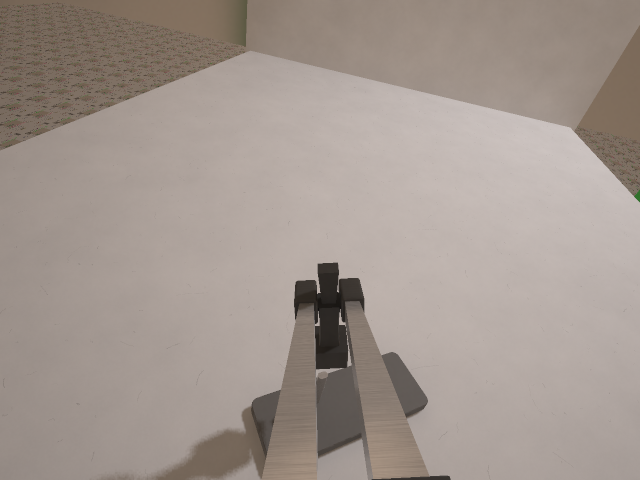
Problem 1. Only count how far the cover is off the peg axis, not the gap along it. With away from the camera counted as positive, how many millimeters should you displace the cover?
-1.1 mm
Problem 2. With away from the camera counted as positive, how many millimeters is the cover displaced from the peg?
1.1 mm
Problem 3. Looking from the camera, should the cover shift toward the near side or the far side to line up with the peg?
Near side
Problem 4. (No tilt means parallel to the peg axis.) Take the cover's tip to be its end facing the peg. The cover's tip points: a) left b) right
b
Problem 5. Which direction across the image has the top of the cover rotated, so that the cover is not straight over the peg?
Left
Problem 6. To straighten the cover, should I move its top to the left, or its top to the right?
Top to the right
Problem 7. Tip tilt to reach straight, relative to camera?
8° toward the camera.
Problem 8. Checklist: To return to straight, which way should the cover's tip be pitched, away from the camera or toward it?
The tip should be pitched 8° toward the camera.
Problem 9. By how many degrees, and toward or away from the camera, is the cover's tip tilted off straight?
8 degrees, away from the camera.
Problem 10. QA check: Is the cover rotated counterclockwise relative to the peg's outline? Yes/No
No
